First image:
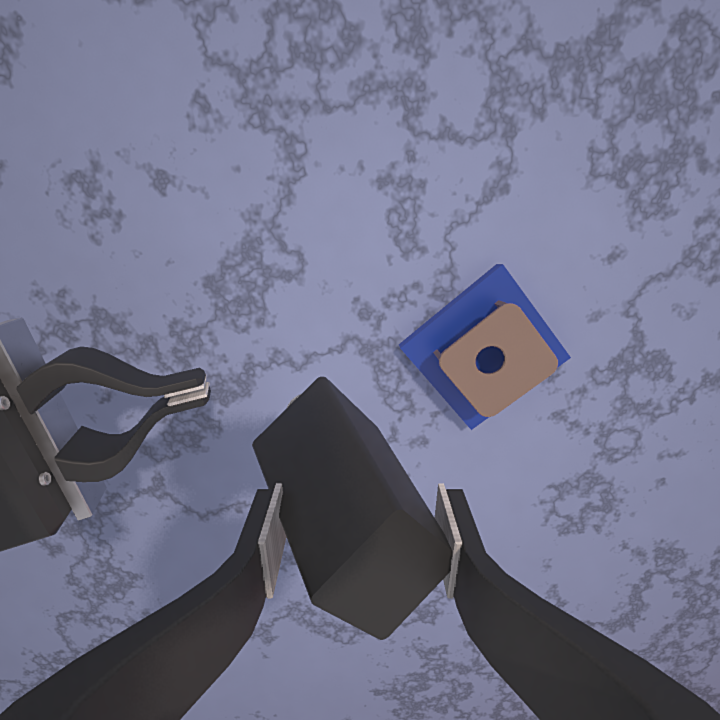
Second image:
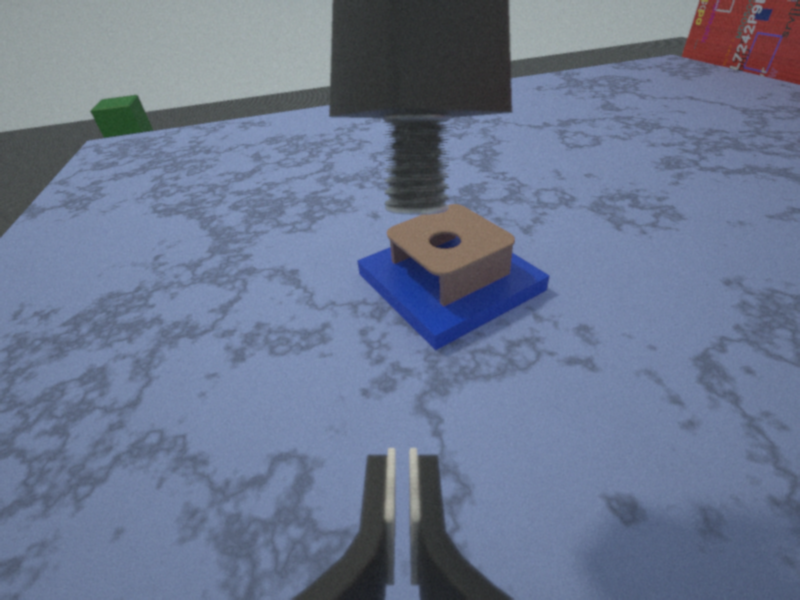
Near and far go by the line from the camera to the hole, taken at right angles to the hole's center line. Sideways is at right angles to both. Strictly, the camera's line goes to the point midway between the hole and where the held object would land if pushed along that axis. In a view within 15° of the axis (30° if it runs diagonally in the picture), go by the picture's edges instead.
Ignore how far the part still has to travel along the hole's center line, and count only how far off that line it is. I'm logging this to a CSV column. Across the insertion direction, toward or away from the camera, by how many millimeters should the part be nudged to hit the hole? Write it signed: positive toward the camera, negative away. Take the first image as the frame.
-39
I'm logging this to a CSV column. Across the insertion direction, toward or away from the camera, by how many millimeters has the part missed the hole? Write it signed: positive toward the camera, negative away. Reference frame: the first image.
39
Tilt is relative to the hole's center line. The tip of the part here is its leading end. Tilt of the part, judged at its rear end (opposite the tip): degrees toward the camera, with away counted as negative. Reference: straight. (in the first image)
-9°
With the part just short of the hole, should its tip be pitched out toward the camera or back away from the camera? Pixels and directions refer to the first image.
Back away from the camera
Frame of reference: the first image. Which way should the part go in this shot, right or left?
It should go right.
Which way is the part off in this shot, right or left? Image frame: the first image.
It's off to the left.
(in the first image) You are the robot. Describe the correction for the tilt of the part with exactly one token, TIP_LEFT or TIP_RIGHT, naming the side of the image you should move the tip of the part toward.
TIP_RIGHT
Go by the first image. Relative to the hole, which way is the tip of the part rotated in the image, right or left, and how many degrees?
Left, 18 degrees
